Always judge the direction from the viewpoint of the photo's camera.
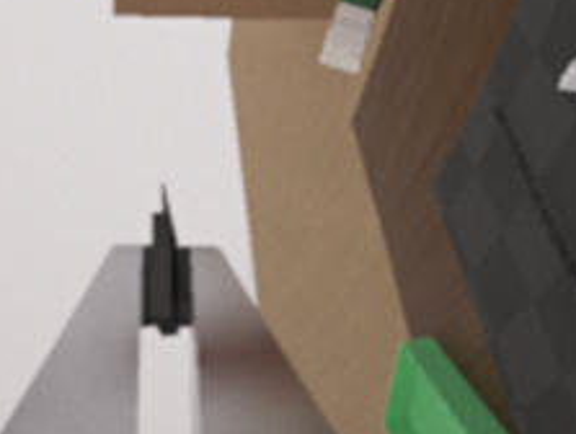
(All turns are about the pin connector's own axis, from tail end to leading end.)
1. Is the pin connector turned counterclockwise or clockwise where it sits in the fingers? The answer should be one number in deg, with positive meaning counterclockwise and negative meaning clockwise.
+8
